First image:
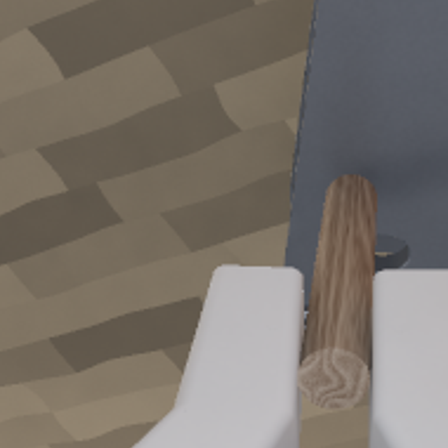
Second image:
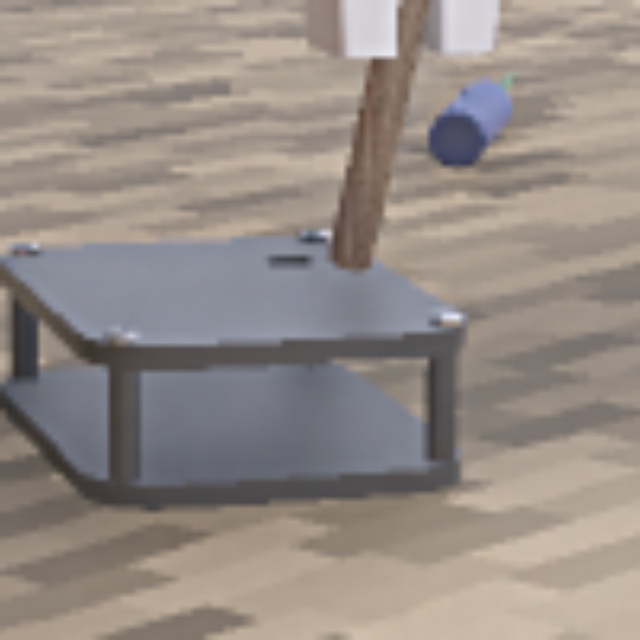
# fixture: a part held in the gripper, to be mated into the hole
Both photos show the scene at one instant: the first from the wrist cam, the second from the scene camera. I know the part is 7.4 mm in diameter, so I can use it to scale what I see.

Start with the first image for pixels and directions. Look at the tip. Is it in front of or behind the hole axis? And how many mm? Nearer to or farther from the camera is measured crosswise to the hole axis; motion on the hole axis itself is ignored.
In front, 14.4 mm
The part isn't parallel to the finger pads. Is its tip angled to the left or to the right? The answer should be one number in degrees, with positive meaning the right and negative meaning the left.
+2
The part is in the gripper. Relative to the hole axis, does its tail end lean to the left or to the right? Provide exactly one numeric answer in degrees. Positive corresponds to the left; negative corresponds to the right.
+1
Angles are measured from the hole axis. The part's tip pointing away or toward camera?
away
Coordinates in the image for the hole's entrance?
[382, 254]
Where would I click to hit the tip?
[351, 198]
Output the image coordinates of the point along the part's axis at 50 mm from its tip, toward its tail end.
[334, 369]
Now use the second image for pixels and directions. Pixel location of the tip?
[349, 259]
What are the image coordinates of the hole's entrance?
[288, 260]
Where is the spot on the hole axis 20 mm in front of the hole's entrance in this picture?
[290, 144]
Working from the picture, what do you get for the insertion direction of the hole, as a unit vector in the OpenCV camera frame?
[-0.02, 0.97, 0.23]
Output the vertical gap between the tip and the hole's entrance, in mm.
2.6 mm
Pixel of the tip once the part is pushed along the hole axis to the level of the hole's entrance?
[349, 274]
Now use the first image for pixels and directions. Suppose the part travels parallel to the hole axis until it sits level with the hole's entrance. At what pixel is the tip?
[351, 186]
